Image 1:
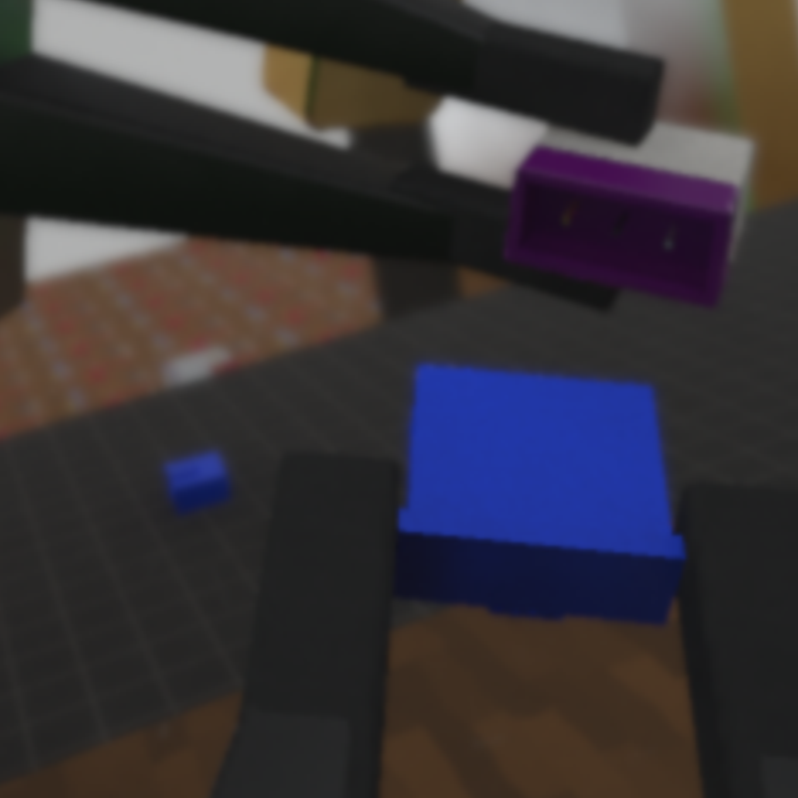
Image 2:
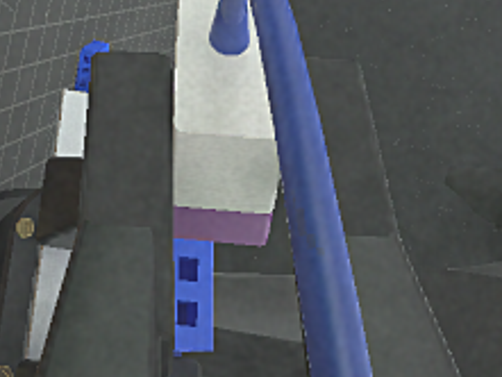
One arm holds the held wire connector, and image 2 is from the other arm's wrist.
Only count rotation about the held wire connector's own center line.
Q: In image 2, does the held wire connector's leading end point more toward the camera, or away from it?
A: toward
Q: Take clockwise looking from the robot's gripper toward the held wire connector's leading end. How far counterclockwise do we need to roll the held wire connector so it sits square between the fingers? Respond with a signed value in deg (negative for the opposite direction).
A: 2
